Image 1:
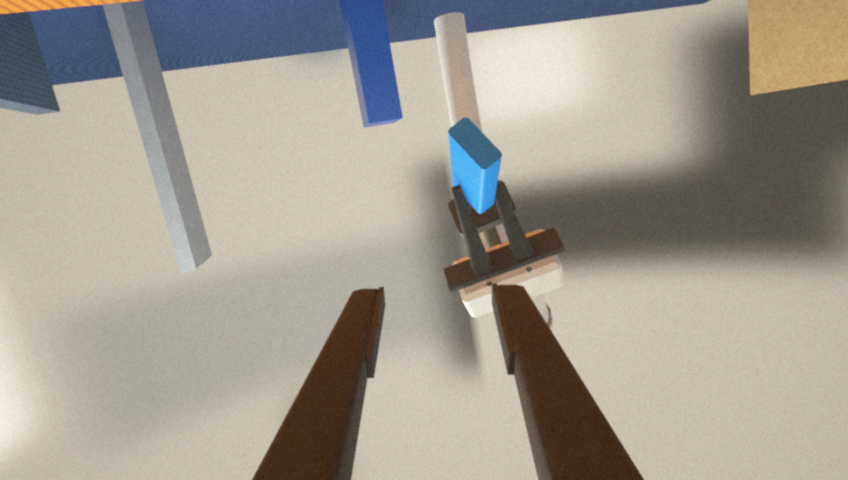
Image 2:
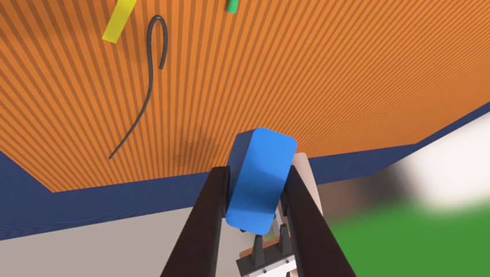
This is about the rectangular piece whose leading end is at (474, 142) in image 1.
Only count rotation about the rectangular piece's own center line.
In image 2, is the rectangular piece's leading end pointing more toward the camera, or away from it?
Away
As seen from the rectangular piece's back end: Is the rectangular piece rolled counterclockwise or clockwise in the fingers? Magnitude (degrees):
Clockwise, 20°
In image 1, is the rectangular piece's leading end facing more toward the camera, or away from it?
Toward
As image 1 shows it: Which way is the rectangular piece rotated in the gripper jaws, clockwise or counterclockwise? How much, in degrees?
Counterclockwise, 20°
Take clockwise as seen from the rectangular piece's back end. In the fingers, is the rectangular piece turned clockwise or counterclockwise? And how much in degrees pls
Clockwise, 20°
